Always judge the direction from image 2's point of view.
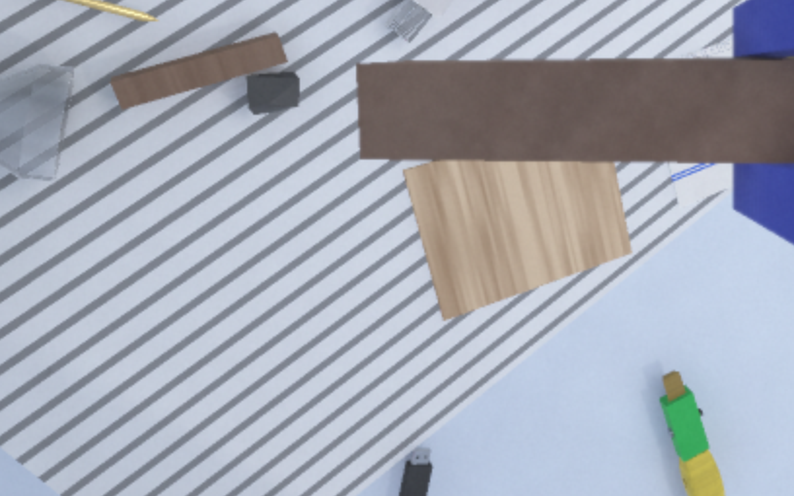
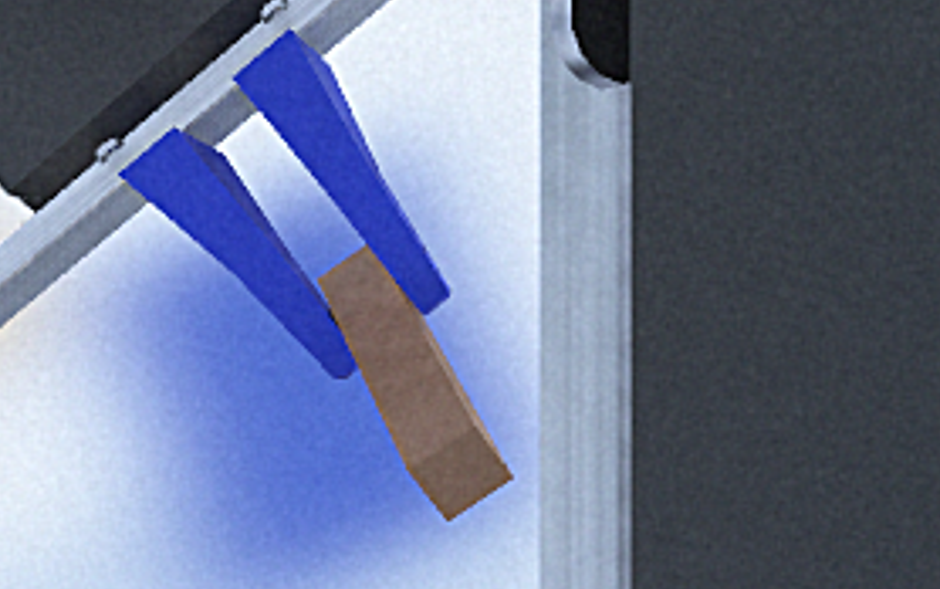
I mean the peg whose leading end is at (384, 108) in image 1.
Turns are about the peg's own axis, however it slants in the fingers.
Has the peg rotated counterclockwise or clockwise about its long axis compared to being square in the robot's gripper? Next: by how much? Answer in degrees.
4 degrees clockwise
